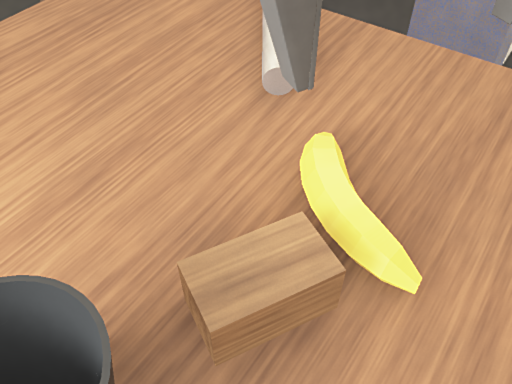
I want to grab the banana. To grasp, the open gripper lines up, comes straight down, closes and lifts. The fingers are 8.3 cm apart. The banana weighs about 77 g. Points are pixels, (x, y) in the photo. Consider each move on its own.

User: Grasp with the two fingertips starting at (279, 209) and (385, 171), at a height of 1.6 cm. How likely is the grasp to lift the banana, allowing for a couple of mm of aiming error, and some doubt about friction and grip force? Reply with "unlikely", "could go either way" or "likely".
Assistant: could go either way

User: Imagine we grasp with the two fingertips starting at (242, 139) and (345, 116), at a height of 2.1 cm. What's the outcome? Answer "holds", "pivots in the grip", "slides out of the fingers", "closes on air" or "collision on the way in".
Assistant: closes on air
